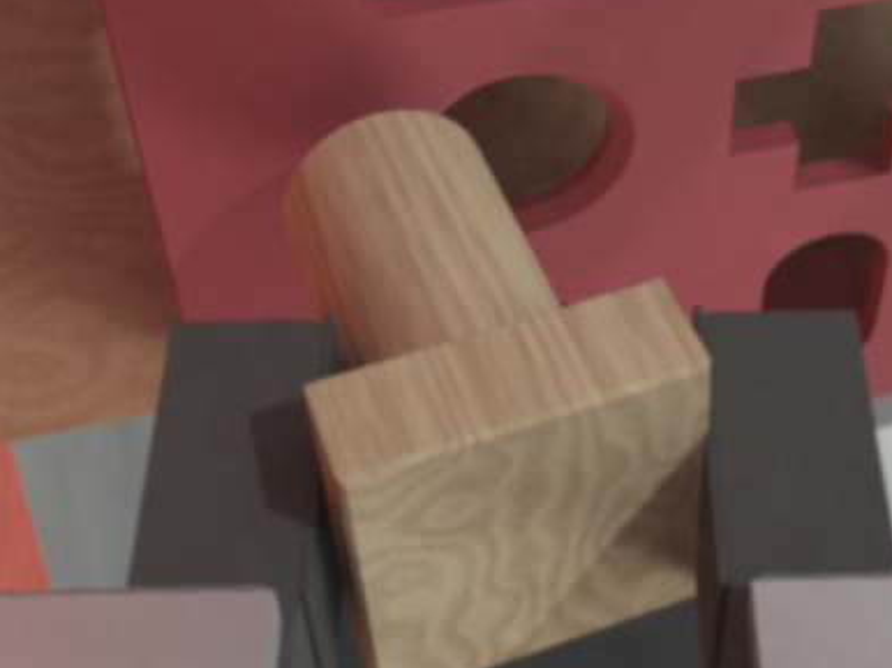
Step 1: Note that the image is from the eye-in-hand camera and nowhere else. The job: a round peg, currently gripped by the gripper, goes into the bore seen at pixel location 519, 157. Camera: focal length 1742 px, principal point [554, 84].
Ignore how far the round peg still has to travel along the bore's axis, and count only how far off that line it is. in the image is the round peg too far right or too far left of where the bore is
too far left

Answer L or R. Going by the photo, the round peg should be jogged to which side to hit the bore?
R

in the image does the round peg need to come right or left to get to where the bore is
right

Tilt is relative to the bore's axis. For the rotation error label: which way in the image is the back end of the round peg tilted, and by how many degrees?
Right, 8°

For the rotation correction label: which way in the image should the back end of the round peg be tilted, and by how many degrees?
Left, 8°

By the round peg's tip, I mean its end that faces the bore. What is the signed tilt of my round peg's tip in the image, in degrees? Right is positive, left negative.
-8°

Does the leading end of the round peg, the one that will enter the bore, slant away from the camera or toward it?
away

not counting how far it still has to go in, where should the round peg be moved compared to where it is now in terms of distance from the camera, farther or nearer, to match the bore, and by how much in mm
farther, 8 mm

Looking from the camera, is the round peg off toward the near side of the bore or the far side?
Near side
